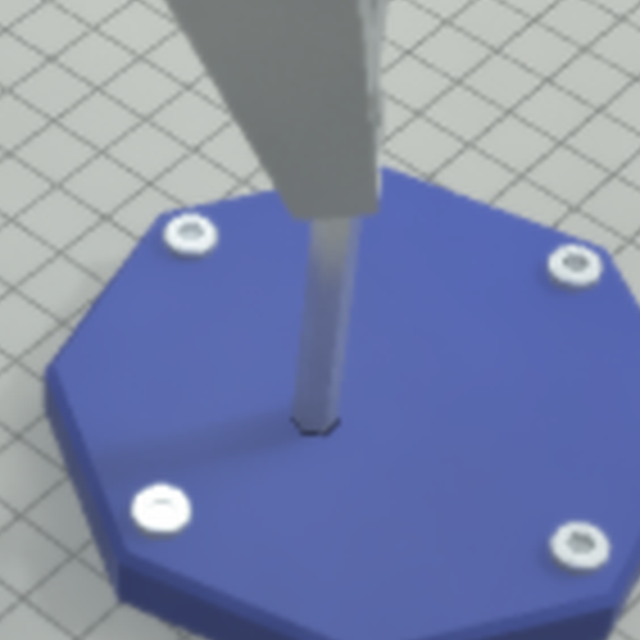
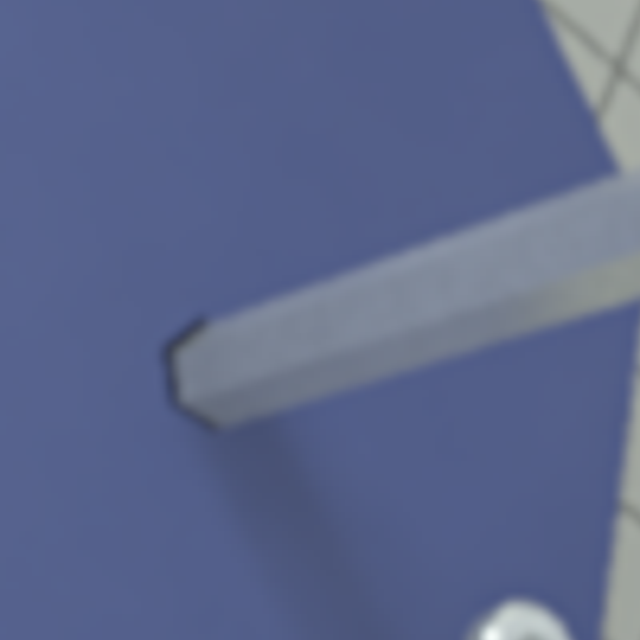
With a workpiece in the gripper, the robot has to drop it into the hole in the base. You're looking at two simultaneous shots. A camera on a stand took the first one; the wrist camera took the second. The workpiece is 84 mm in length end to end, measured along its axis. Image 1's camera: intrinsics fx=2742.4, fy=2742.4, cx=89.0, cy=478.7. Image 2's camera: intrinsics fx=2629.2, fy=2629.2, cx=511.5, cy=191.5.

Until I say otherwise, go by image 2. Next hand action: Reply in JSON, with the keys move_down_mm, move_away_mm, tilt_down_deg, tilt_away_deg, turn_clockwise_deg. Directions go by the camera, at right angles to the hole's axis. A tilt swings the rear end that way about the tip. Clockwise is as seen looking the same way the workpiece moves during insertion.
{"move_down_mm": -0.2, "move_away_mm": 0.0, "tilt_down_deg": 0, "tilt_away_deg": 0, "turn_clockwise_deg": 0}
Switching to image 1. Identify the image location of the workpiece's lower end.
[314, 418]
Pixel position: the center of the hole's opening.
[315, 419]
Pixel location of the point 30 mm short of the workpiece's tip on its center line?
[333, 252]
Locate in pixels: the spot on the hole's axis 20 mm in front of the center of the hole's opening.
[328, 311]
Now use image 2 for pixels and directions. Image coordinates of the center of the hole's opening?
[208, 373]
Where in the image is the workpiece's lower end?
[211, 377]
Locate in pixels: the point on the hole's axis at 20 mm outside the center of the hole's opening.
[437, 295]
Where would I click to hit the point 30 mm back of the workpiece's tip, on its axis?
[576, 253]
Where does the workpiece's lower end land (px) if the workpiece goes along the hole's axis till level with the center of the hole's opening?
[210, 377]
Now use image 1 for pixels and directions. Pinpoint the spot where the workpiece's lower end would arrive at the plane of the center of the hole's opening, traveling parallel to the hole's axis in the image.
[314, 419]
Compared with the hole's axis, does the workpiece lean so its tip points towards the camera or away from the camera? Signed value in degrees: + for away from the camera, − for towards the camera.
0
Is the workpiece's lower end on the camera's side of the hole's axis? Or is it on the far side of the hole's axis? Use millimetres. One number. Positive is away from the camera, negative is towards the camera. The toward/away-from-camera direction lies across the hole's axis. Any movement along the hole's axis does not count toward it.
0
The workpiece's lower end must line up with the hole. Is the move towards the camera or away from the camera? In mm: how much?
0 mm
